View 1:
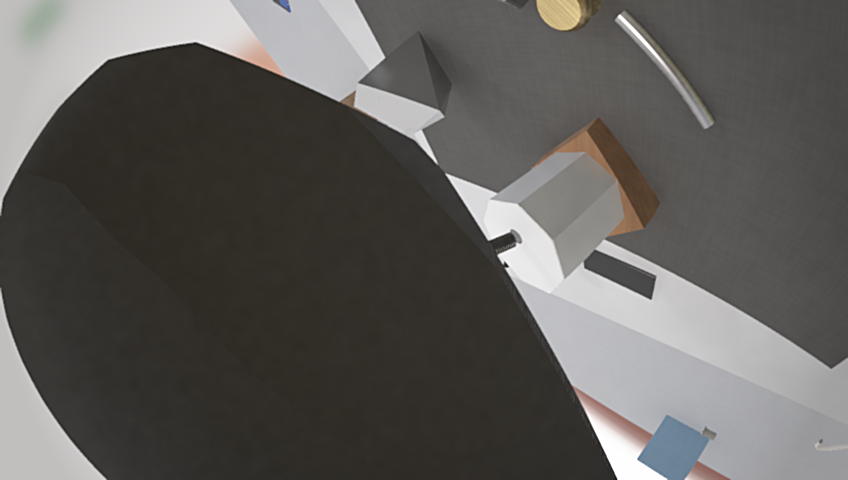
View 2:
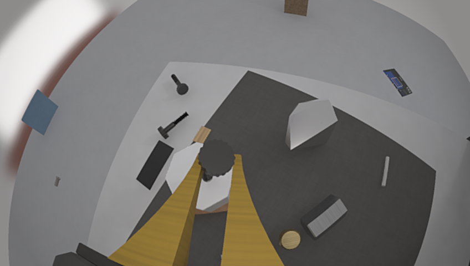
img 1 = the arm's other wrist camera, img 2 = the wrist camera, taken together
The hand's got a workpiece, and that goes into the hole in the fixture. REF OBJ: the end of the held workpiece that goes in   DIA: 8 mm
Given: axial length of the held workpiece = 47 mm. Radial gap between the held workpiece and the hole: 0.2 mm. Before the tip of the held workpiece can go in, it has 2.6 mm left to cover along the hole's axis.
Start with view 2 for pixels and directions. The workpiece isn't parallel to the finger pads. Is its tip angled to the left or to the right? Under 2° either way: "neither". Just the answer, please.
Left
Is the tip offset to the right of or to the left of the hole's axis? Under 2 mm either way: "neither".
neither
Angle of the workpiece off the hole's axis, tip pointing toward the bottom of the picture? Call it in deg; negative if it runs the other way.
0
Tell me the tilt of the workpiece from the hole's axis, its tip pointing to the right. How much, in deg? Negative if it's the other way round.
-14
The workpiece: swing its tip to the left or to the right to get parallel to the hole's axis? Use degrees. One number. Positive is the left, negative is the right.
-14
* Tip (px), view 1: (512, 239)
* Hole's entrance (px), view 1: (515, 236)
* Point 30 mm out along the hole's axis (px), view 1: (468, 273)
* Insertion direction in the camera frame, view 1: [0.80, -0.55, 0.22]
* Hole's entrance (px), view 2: (207, 176)
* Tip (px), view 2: (206, 176)
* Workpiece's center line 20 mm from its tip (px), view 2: (210, 169)
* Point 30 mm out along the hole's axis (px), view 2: (201, 165)
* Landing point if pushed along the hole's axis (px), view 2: (207, 176)
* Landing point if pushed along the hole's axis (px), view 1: (515, 236)
